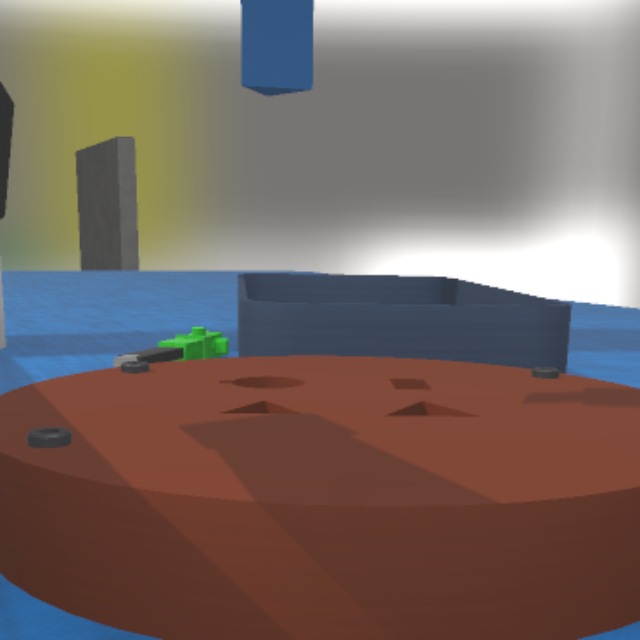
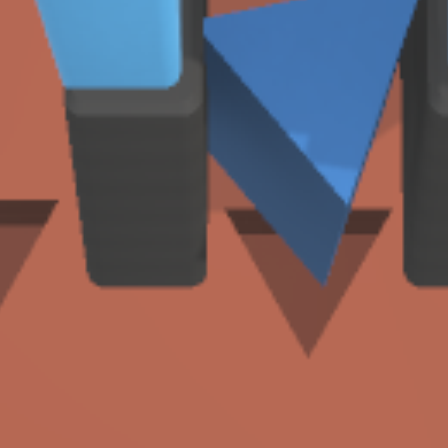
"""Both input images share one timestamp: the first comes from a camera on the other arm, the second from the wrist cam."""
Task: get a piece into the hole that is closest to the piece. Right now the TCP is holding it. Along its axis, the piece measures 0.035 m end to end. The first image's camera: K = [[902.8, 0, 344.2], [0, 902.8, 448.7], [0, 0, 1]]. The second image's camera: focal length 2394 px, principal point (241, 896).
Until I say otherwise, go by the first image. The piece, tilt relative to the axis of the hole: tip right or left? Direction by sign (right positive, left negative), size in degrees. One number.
0
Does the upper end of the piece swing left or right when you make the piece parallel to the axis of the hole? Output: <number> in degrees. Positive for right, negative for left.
0
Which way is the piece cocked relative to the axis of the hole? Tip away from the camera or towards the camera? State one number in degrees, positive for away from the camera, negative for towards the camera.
0
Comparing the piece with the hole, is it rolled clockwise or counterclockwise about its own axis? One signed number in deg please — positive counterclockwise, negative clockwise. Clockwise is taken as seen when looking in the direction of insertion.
+11
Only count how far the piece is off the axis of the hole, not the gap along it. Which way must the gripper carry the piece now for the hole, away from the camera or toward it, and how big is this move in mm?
Toward the camera, 1.9 mm.
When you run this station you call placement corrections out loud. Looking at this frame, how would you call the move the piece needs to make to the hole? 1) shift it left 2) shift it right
1
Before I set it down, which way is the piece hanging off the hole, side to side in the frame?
Right
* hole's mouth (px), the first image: (262, 408)
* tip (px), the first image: (273, 90)
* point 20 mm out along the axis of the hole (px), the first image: (262, 296)
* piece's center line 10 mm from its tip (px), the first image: (273, 26)
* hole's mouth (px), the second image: (308, 259)
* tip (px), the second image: (303, 181)
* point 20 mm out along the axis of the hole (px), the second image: (315, 225)
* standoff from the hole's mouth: 5.40 cm
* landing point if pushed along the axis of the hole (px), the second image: (287, 282)
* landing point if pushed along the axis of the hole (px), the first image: (273, 407)
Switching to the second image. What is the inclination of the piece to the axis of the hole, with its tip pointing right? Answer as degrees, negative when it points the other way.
0
